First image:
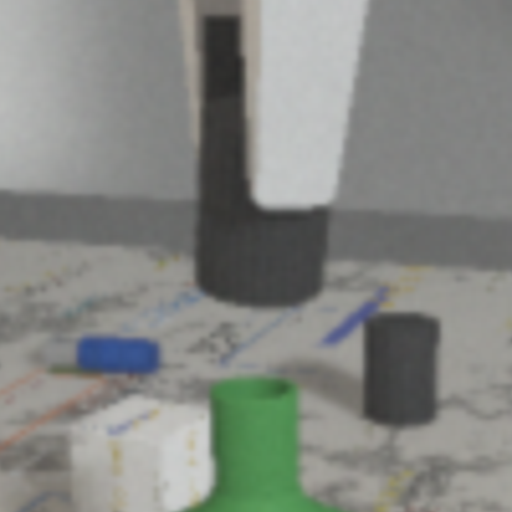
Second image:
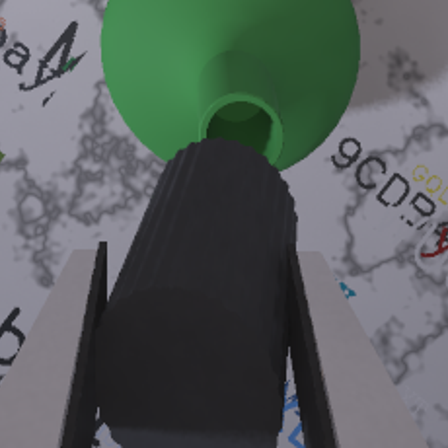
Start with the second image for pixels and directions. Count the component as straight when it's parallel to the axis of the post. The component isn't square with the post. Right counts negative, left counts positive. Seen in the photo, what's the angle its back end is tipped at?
12°
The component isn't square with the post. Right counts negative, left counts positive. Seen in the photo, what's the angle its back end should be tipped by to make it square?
-12°
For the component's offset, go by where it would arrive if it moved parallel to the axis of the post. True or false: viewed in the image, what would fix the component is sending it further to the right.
True
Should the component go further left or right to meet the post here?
right
